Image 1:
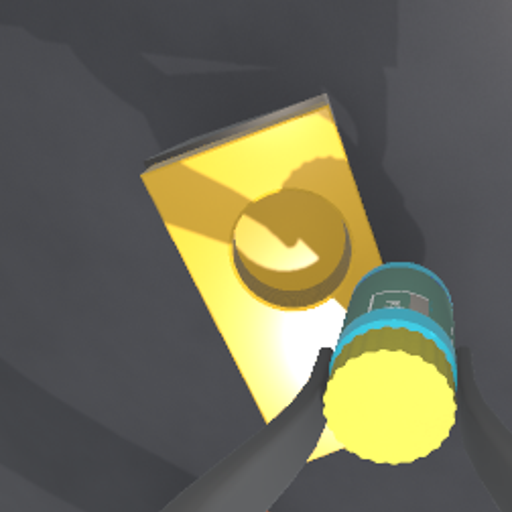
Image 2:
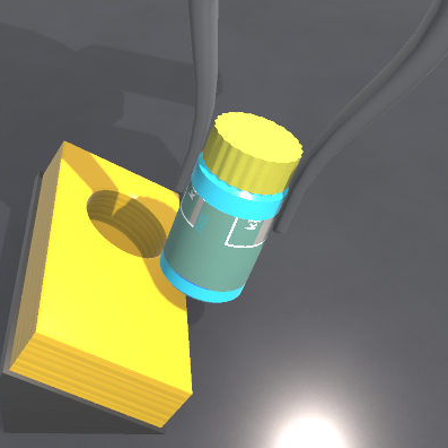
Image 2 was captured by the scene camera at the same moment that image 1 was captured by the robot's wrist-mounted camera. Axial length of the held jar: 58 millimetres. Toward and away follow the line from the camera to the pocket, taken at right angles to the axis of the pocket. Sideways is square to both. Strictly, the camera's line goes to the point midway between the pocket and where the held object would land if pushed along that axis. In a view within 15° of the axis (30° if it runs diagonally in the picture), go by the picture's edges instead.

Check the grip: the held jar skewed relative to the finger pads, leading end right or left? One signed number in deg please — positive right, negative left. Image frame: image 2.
0
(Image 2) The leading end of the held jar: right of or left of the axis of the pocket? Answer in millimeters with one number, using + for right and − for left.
31.9
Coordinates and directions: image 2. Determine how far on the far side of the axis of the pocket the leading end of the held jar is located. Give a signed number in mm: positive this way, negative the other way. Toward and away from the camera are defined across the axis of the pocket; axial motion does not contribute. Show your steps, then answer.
Image 2: leading end at (199, 275), pocket at (128, 221)
Image 1: leading end at (401, 309), pocket at (293, 252)
Let g be the gap along the axis, d the offset away from image 2's camera, and s the offset to the right in image 2
s ≈ 31.9 mm
In image 2 it looks -1.0 mm out along the axis: 0.84 g + 0.54 d - 0.04 s = -1.0
In image 1 it looks 19.7 mm out along the axis: 0.26 g - 0.95 d + 0.17 s = 19.7
Solving: g = 8.5 mm, d = -12.7 mm
=> -12.7
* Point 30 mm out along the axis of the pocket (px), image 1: (297, 284)
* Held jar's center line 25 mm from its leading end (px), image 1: (396, 344)
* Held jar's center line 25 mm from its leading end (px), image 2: (223, 219)
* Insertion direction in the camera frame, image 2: [-0.48, 0.72, 0.50]
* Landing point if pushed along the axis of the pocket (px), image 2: (186, 291)
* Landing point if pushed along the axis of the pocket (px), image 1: (395, 299)
